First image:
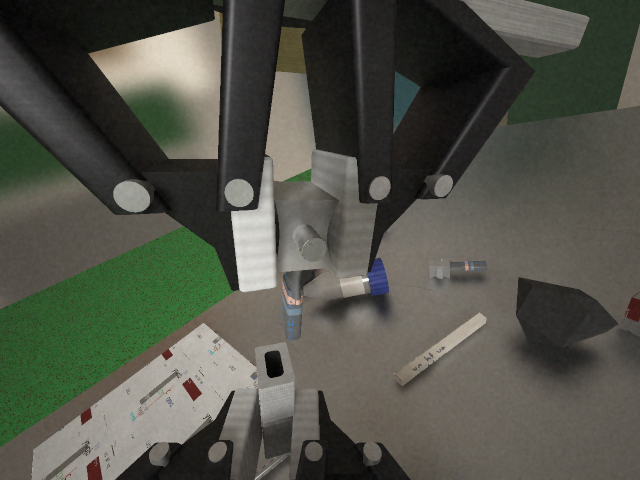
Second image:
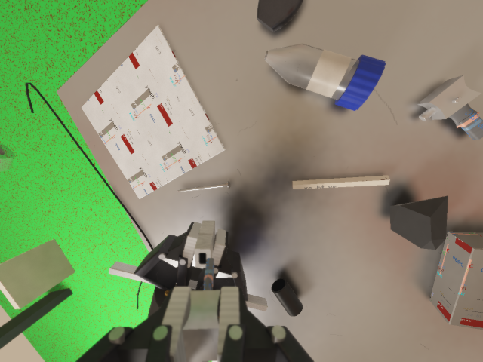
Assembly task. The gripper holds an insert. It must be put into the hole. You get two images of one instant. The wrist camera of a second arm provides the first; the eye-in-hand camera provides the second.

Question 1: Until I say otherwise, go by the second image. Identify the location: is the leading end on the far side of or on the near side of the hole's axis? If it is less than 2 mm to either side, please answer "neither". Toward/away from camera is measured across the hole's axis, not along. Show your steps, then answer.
The second image: leading end at x=210, y=263, hole at x=202, y=258
The first image: leading end at x=290, y=329, hole at x=273, y=363
Let g be the gap along the axis, d the offset away from the second image's camera, and s the offset to the right in the second image
s ≈ 5.4 mm
In the second image it looks 2.0 mm out along the axis: 0.67 g + 0.74 d - 0.02 s = 2.0
In the first image it looks 8.8 mm out along the axis: 0.65 g - 0.76 d - 0.05 s = 8.8
Solving: g = 8.4 mm, d = -4.8 mm
So: near side
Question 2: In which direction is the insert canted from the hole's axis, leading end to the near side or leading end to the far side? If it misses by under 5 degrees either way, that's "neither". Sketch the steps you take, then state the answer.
Leading end at x=210, y=263
30 mm back along its center line: x=205, y=313
If it were straight, that would be at x=203, y=312
The difference has a component of 0.1 px to the far side
At about 1.56 px/mm, that's 0.1 / 1.56 = 0.1 mm
Its tail end leans asin(0.1 / 30) = 0° that way
So: neither
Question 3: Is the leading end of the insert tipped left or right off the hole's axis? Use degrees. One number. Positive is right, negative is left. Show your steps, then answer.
Leading end at x=210, y=263
30 mm back along its center line: x=205, y=313
If it were straight, that would be at x=203, y=312
The difference has a component of 2.5 px right
At about 2.24 px/mm, that's 2.5 / 2.24 = 1.1 mm
Its tail end leans asin(1.1 / 30) = 2° that way, so its leading end points left
So: -2
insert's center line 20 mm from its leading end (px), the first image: x=293, y=273
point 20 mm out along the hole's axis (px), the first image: x=271, y=310
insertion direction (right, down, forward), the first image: [-0.03, 0.90, 0.42]
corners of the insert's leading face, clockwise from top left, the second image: x=206, y=257, x=213, y=257, x=214, y=269, x=207, y=269
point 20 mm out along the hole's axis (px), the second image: x=197, y=284
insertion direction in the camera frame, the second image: [-0.01, -0.36, 0.93]
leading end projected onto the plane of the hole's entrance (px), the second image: x=211, y=253
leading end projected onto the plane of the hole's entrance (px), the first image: x=291, y=349
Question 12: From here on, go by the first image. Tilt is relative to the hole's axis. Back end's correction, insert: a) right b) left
b
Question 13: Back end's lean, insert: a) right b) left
a
